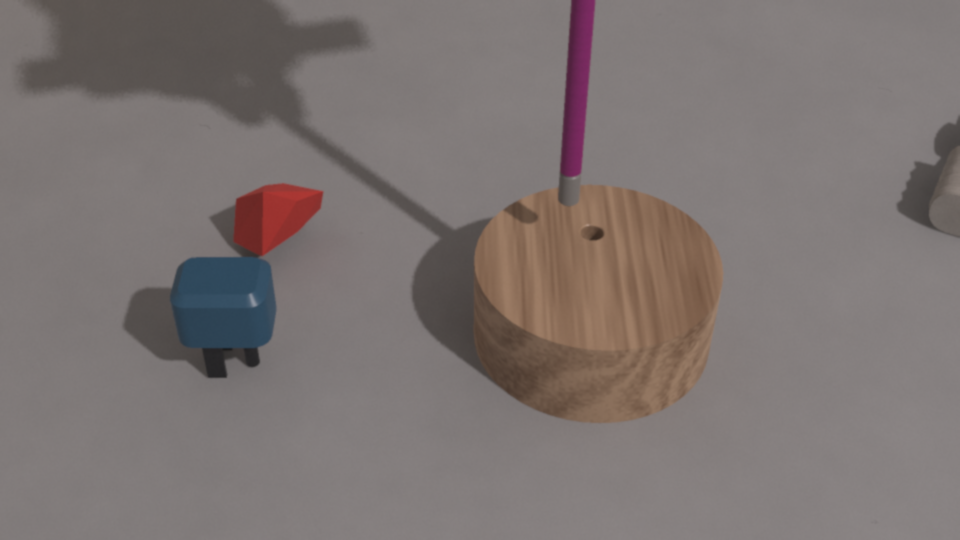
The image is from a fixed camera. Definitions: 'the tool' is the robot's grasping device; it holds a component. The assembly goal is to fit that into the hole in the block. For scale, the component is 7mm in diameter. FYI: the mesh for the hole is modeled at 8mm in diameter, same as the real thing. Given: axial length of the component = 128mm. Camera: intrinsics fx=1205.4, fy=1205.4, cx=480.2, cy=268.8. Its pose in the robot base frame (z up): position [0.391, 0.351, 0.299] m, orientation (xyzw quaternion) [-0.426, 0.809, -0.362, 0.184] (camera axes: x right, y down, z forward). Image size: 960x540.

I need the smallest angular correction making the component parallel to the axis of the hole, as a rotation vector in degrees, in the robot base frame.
[0, 0, 0]

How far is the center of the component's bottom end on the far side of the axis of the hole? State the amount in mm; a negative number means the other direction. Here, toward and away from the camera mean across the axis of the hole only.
-6.2

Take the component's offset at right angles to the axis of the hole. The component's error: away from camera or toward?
Toward the camera.

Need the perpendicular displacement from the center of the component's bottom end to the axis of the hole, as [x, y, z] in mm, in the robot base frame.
[-1.1, -10.7, 0.0]

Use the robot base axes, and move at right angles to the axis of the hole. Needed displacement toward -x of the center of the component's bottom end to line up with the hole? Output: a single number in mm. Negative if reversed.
+1.1

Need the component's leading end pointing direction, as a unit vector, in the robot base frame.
[0.00, 0.00, -1.00]

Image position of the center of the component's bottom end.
(568, 201)

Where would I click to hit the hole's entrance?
(592, 232)

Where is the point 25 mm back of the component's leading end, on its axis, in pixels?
(572, 139)

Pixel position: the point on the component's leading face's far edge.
(568, 196)

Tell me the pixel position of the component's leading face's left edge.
(560, 201)

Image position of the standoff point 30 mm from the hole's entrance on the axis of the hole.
(598, 161)

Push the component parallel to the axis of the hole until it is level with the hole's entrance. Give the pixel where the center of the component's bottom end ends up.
(565, 242)

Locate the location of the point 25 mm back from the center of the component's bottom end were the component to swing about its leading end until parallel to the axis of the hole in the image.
(572, 139)
